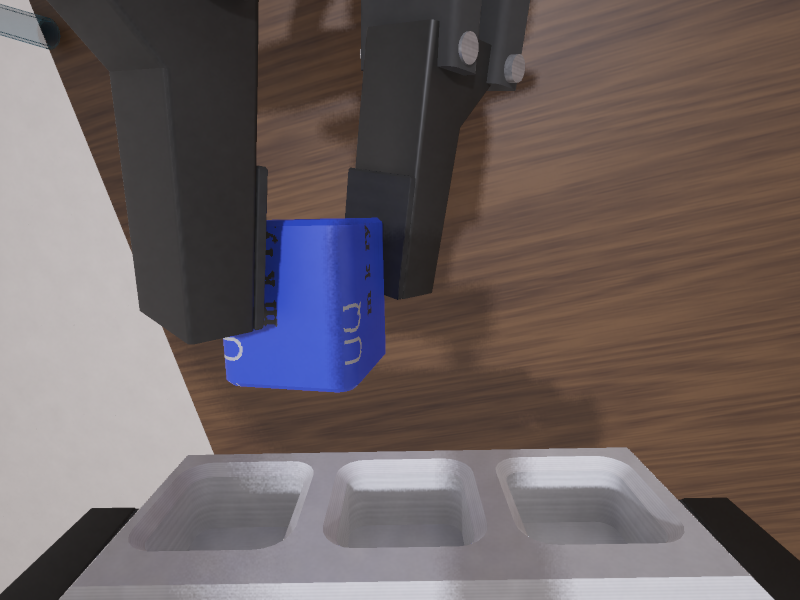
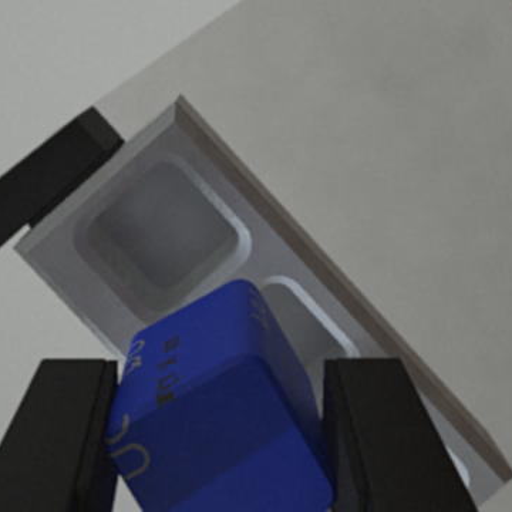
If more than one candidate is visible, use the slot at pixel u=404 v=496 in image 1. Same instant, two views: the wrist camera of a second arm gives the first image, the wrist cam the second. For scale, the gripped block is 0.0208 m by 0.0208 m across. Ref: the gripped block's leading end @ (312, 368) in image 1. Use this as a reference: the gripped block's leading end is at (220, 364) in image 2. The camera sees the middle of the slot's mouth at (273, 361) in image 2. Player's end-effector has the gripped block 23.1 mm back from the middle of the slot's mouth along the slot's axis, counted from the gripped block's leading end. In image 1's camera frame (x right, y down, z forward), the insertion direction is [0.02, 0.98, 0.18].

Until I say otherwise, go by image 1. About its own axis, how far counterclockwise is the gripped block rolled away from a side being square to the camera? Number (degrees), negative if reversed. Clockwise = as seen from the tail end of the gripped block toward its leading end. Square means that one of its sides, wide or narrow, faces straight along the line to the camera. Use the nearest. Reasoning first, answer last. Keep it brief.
Across its leading end, its midline runs from (258, 365) to (369, 371)
Square to the camera, that would run from (251, 373) to (371, 363)
So it's rolled about 24° clockwise
So: -24

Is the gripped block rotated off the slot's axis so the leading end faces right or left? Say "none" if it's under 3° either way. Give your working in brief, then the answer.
Leading end at (312, 368)
20 mm back along its center line: (305, 245)
If it were straight, that would be at (305, 245)
The difference has a component of 0.0 px right
At about 6.48 px/mm, that's 0.0 / 6.48 = 0.0 mm
Its tail end leans asin(0.0 / 20) = 0° that way
So: none

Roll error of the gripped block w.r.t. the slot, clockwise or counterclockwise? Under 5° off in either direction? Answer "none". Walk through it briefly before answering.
Across its leading end, its midline runs from (258, 365) to (369, 371)
Matched to the slot, that would run from (253, 369) to (371, 367)
So it's rolled about 12° clockwise
So: Clockwise

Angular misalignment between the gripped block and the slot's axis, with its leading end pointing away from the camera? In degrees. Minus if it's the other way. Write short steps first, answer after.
Leading end at (312, 368)
20 mm back along its center line: (305, 245)
If it were straight, that would be at (305, 245)
The difference has a component of 0.0 px towards the camera
At about 0.71 px/mm, that's 0.0 / 0.71 = 0.0 mm
Its tail end leans asin(0.0 / 20) = 0° that way
So: 0

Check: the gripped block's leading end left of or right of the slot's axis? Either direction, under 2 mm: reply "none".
Left

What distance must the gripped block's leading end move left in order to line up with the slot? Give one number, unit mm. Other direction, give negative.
-14.6

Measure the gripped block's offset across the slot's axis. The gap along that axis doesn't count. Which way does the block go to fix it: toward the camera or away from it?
Toward the camera, 1.7 mm.

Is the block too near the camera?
No

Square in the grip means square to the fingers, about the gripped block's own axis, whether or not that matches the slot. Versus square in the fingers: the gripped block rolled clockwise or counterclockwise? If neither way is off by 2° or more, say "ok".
Counterclockwise
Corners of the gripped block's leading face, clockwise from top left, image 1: (226, 385), (284, 349), (384, 354), (350, 393)
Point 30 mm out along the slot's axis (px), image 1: (401, 325)
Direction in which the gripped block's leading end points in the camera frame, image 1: [0.02, 0.98, 0.18]
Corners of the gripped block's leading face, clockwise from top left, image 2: (129, 340), (245, 276), (311, 388), (196, 450)
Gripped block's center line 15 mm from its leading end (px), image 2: (220, 423)
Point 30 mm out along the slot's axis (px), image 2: (291, 467)
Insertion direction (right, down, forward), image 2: [0.01, -0.08, 1.00]
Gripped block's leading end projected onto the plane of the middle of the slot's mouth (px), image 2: (220, 301)
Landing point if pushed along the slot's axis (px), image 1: (319, 497)

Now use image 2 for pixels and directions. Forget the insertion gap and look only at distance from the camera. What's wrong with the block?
Too close to the camera.

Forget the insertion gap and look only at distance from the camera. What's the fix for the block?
Move it away from the camera.

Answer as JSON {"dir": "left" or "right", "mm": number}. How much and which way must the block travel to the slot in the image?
{"dir": "right", "mm": 8.6}

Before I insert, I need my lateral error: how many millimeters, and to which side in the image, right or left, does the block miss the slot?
8.6 mm, left
